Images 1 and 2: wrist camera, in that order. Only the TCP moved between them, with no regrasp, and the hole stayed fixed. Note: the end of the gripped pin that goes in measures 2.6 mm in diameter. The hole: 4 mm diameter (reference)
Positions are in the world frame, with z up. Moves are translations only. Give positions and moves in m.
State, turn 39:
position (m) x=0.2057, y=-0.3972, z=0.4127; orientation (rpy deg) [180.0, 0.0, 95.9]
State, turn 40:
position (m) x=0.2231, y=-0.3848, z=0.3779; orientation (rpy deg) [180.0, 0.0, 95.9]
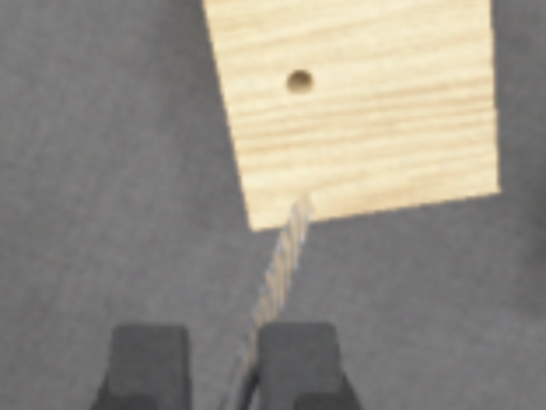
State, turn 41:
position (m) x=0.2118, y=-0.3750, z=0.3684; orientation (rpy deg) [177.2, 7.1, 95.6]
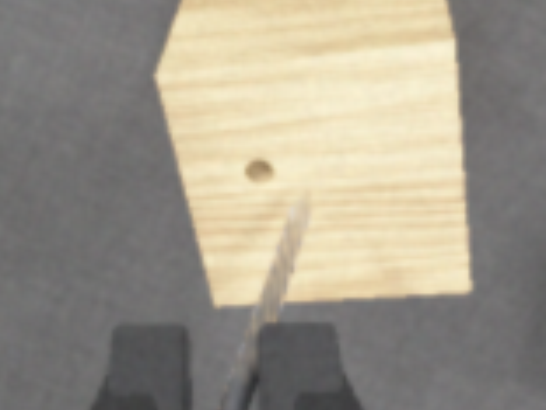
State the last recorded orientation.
[177.2, 7.1, 95.6]
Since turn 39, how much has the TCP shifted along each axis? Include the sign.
x=0.0061, y=0.0222, z=-0.0443
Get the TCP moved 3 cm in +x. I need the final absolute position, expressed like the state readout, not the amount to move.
x=0.2418, y=-0.3750, z=0.3684
